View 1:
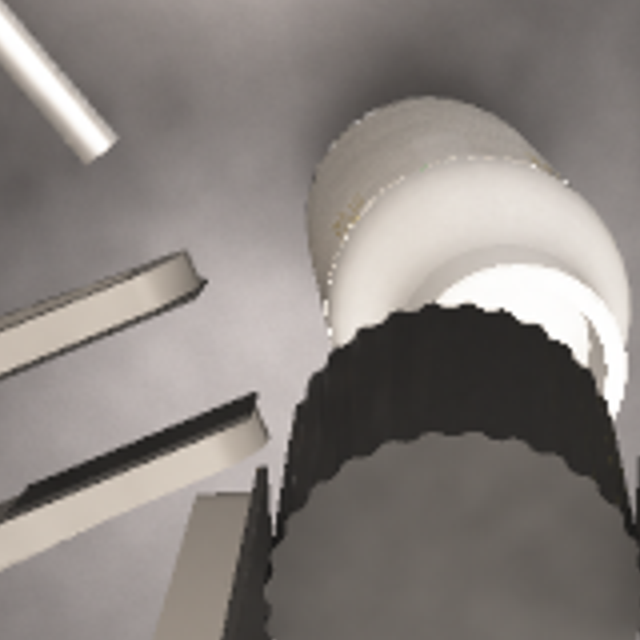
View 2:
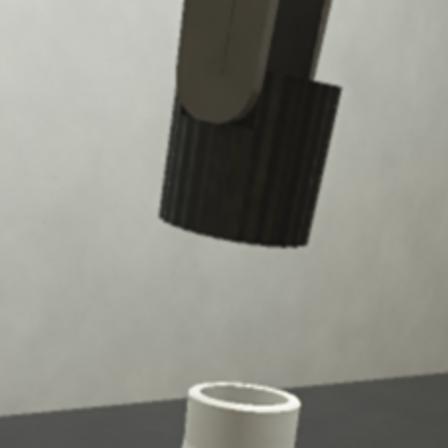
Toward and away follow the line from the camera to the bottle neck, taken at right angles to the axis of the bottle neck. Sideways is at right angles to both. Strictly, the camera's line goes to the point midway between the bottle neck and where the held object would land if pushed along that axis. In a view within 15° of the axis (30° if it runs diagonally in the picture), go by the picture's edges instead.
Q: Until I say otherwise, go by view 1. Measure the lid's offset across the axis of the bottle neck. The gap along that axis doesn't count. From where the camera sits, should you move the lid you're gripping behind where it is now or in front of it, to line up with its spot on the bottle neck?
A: Behind

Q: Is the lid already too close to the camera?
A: Yes

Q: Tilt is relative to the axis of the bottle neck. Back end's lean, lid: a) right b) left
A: b

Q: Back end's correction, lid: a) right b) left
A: a

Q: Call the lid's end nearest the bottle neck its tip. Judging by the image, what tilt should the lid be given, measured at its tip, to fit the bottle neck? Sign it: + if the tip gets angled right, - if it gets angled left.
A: -9°

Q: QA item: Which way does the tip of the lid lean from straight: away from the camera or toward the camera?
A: The tip leans 3° toward the camera.

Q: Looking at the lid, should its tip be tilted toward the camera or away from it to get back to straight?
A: away

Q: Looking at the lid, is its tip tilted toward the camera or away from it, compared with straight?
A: toward

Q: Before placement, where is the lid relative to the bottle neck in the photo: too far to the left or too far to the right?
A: It's too far to the left.
